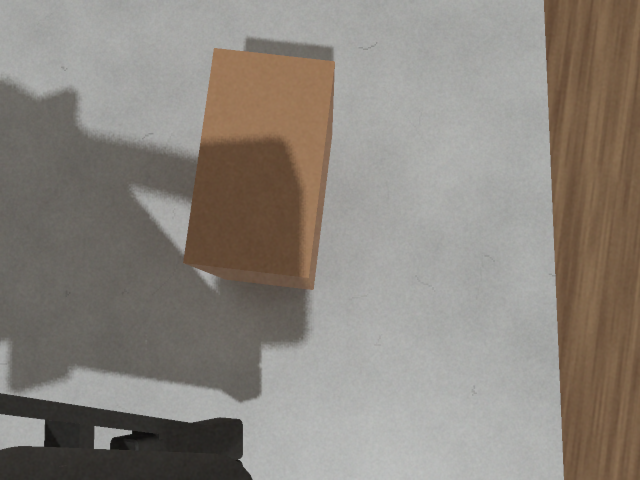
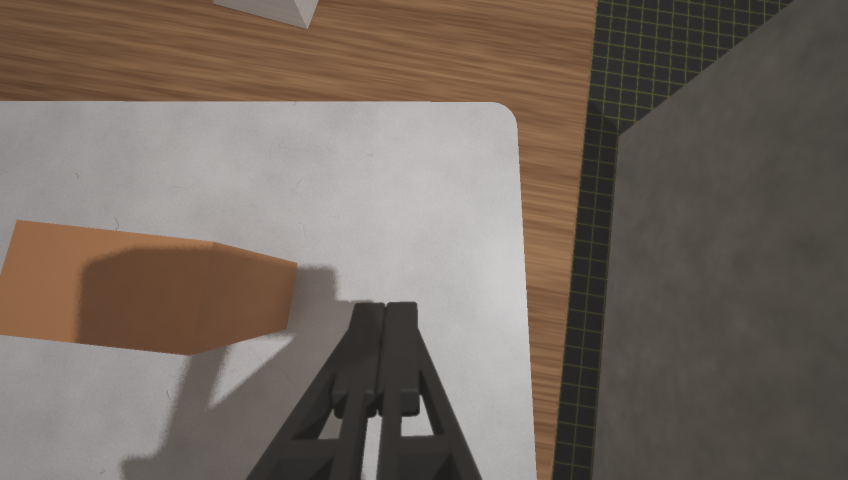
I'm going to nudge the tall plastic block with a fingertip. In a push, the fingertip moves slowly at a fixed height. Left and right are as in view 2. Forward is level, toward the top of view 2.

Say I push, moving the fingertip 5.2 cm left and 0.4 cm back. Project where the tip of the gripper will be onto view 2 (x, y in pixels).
[223, 324]

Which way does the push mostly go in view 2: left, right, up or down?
left

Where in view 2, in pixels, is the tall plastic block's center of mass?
[185, 287]

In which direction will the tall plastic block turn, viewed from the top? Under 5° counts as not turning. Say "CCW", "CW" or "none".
CW

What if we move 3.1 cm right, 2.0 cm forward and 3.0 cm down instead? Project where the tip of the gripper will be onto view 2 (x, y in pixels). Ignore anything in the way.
[466, 260]

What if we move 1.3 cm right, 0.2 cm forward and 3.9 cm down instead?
[423, 302]
